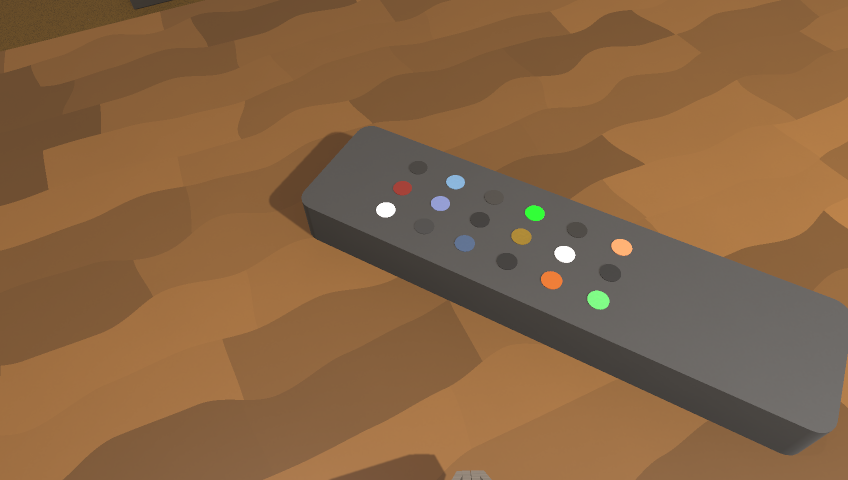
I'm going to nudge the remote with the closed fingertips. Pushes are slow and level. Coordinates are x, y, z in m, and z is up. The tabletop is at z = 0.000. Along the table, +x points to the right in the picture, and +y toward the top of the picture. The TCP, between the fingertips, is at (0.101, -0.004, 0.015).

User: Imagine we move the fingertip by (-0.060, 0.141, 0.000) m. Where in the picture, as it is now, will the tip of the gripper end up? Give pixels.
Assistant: (310, 130)

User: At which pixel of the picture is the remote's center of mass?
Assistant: (549, 266)

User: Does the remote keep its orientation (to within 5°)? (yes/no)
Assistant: no
